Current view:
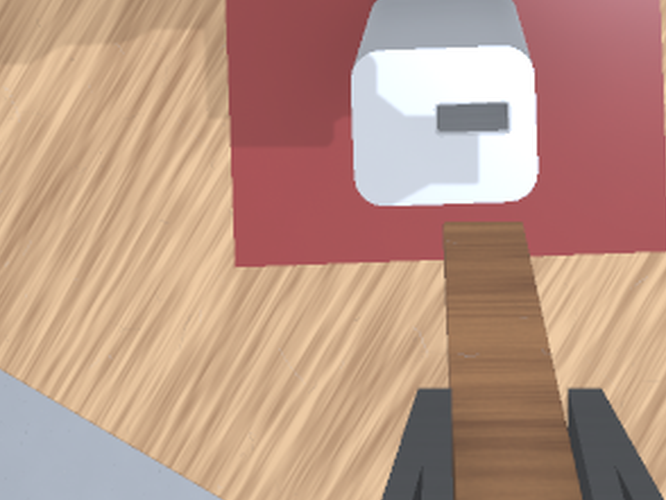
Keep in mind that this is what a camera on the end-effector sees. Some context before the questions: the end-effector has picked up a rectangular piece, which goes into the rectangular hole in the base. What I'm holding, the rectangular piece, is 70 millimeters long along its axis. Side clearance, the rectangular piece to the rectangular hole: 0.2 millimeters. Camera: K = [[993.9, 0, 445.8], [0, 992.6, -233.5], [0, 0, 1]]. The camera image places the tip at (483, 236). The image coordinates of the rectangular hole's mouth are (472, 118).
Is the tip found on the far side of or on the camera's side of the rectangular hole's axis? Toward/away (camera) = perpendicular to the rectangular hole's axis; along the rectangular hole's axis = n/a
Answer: far side

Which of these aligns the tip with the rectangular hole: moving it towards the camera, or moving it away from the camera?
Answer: towards

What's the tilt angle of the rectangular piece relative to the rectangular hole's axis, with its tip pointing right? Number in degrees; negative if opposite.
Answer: -1.3

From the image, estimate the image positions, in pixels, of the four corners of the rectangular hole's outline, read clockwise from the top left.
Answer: (436, 106), (507, 103), (508, 131), (437, 133)

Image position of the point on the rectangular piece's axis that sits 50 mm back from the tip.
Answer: (507, 428)

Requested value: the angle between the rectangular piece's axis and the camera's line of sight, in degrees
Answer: 25.5°

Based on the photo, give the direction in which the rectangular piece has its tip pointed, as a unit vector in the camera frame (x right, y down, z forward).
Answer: [-0.02, 0.00, 1.00]

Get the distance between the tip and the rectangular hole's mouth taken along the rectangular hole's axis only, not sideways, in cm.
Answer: 2.69 cm

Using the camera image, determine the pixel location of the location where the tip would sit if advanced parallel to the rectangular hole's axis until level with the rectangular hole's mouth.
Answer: (478, 173)

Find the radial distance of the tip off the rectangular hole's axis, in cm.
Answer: 1.10 cm
